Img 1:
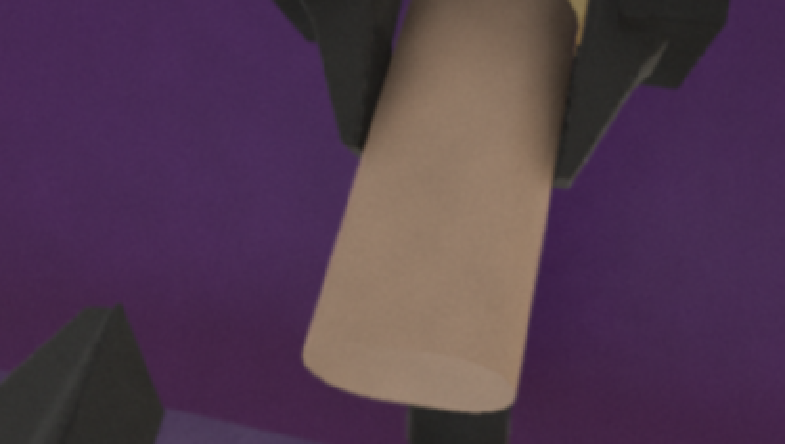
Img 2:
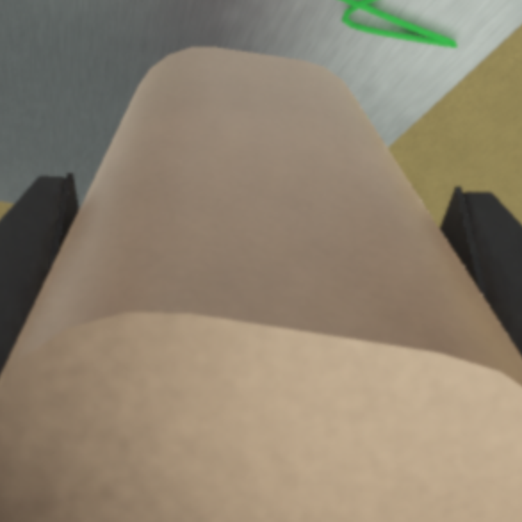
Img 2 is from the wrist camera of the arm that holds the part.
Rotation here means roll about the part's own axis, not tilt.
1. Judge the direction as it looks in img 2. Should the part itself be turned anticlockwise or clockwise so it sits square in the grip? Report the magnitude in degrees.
7 deg anticlockwise
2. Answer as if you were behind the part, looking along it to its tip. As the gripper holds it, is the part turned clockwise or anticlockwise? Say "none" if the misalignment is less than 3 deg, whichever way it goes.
Clockwise
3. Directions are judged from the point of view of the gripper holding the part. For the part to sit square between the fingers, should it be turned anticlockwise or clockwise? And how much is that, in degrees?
7 deg anticlockwise
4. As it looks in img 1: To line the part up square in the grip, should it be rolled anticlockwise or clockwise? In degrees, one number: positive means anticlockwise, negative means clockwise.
-7
